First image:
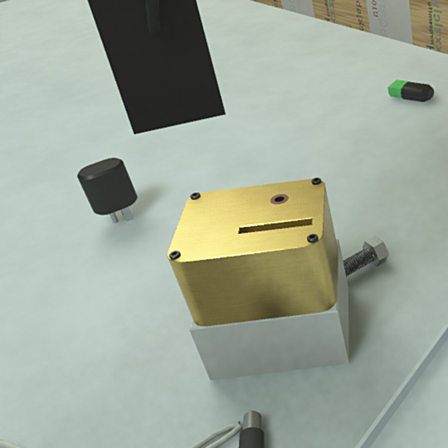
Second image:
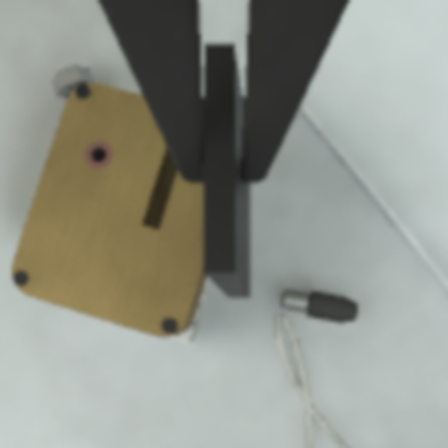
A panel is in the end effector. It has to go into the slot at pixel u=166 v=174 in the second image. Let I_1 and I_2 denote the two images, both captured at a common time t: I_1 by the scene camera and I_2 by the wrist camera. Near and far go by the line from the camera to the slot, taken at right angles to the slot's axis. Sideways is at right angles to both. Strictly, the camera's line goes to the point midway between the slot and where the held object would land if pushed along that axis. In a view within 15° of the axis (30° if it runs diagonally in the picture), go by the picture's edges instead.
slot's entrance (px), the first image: (275, 225)
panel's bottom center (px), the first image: (180, 122)
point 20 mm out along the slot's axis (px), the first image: (267, 196)
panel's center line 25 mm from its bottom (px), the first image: (164, 68)
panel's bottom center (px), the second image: (240, 217)
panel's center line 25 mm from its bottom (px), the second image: (233, 196)
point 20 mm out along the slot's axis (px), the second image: (161, 161)
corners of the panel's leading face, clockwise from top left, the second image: (229, 140), (250, 139), (251, 298), (229, 298)
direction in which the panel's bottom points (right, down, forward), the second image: [0.08, 0.21, 0.97]
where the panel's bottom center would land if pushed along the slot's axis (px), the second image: (237, 254)
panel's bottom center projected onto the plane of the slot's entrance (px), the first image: (229, 268)
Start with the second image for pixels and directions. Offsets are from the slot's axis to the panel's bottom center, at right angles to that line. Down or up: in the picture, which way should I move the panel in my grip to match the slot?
up
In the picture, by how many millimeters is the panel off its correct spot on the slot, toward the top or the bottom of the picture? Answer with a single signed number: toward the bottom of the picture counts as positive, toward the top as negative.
+30.2 mm
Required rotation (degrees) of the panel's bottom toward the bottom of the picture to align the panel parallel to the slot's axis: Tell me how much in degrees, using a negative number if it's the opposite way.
-1
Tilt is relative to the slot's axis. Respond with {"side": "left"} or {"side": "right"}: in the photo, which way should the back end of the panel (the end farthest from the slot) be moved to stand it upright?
{"side": "right"}
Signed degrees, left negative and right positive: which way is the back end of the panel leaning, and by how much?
-4°
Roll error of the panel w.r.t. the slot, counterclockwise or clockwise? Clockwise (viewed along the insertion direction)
counterclockwise
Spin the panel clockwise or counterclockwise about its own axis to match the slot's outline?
clockwise
